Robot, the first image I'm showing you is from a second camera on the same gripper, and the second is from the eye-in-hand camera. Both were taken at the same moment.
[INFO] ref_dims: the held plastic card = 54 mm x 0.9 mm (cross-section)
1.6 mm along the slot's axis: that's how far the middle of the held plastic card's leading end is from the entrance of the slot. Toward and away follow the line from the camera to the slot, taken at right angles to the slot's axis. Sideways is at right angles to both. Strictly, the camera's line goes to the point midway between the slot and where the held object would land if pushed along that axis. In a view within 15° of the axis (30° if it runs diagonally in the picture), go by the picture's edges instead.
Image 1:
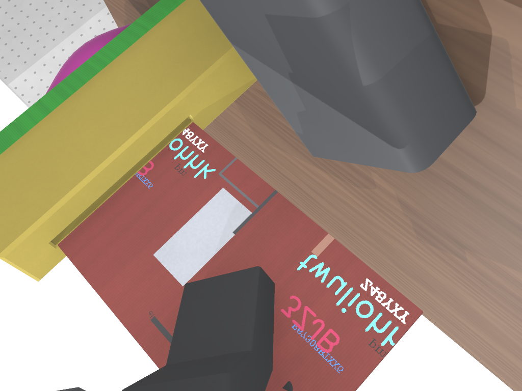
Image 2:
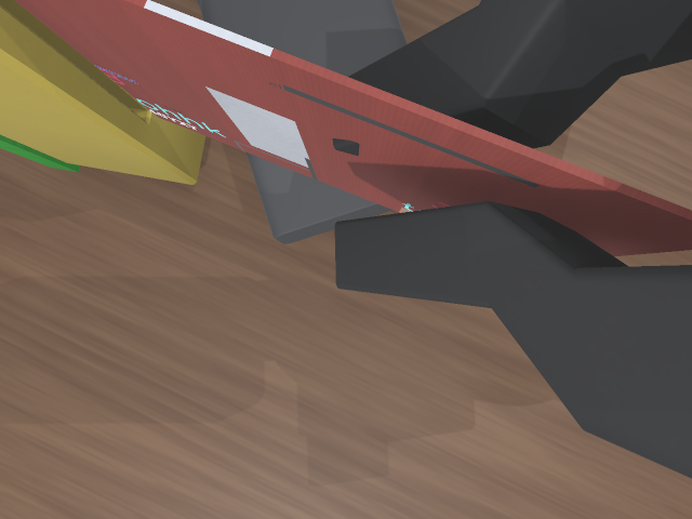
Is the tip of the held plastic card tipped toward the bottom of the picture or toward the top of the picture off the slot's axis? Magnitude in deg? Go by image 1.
1° up
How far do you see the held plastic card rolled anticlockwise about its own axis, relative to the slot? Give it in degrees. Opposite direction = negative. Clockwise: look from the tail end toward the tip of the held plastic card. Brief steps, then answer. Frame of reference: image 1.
Across its tip, its midline runs from (61, 241) to (189, 125)
Matched to the slot, that would run from (61, 241) to (190, 126)
So it's rolled about 1° anticlockwise
Answer: 1
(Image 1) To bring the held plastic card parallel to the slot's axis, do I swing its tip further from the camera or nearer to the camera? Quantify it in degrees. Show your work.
Tip at (127, 181)
50 mm back along its center line: (240, 293)
If it were straight, that would be at (230, 277)
The difference has a component of 21.6 px further from the camera
At about 2.11 px/mm, that's 21.6 / 2.11 = 10.2 mm
Its tail end leans asin(10.2 / 50) = 12° that way, so its tip points nearer to the camera
Answer: 12° further
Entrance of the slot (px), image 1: (125, 179)
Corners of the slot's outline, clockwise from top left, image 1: (51, 242), (189, 117), (192, 122), (56, 246)
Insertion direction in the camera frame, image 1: [-0.65, -0.48, 0.59]
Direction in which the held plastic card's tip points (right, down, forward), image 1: [-0.69, -0.59, 0.42]
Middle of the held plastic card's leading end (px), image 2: (82, 52)
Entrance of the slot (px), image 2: (72, 51)
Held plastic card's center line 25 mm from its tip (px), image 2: (229, 110)
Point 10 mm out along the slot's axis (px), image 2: (135, 62)
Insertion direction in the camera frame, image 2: [-0.99, -0.17, 0.00]
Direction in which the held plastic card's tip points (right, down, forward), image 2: [-0.93, -0.37, 0.03]
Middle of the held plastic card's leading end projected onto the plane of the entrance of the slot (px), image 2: (72, 51)
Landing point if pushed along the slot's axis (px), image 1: (125, 179)
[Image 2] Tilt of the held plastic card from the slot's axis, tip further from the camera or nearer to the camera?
Further
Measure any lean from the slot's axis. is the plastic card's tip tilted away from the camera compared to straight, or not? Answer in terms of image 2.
yes
